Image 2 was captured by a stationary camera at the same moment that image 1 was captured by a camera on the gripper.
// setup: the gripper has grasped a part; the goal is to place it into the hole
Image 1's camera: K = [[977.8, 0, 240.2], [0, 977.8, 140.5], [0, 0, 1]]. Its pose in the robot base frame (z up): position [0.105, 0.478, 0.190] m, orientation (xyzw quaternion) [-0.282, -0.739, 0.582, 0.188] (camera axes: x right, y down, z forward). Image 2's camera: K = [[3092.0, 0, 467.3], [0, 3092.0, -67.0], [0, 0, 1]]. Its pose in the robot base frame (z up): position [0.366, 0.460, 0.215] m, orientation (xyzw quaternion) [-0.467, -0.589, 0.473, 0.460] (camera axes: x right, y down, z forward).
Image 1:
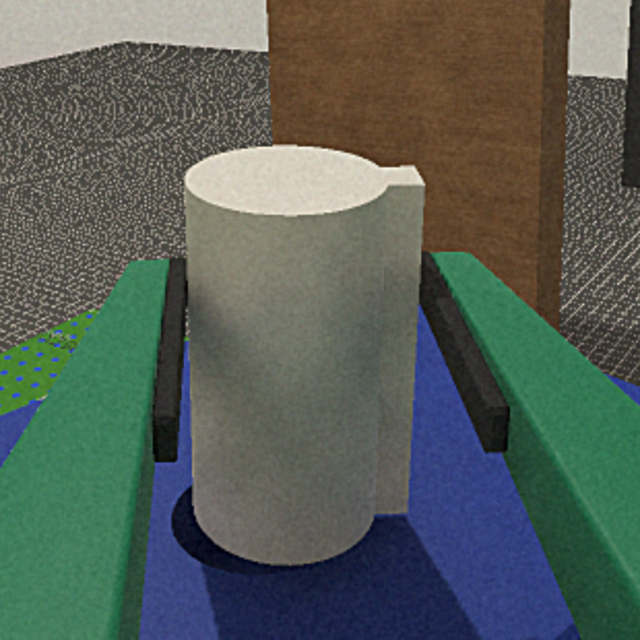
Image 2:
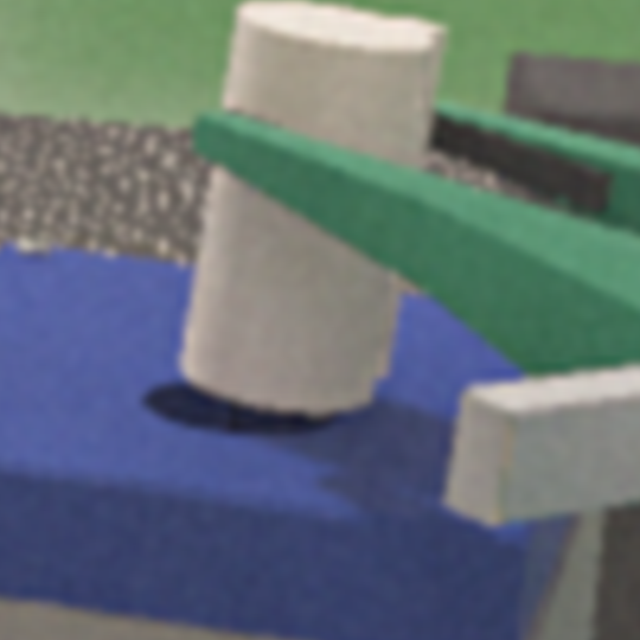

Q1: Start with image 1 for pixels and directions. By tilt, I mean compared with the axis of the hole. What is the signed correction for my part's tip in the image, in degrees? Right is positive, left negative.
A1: 2°

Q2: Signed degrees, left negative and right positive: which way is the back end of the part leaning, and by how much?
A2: +2°

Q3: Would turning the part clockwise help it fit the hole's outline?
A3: No.

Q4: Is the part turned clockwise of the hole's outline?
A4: Yes.

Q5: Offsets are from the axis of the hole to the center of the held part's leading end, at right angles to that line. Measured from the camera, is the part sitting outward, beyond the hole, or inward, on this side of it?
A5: Inward

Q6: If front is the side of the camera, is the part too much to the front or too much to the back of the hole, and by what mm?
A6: Too much to the front, 2.5 mm.

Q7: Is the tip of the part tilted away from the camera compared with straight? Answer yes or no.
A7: yes

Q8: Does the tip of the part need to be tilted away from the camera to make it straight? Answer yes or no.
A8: no
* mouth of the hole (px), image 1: (260, 513)
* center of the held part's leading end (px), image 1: (283, 500)
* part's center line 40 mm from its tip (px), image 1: (286, 177)
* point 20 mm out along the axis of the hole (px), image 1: (252, 362)
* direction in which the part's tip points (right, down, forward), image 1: [0.01, 0.95, 0.30]
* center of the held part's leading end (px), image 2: (277, 379)
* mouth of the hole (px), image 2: (239, 406)
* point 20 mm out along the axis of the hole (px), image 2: (256, 229)
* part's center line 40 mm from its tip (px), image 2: (335, 25)
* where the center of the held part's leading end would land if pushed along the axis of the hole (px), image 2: (274, 409)
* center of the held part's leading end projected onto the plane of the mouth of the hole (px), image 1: (285, 525)

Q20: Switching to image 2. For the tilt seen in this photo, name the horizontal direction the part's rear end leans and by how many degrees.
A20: Right, 4°

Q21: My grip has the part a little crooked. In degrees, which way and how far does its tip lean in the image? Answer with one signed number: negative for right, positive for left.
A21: 4°
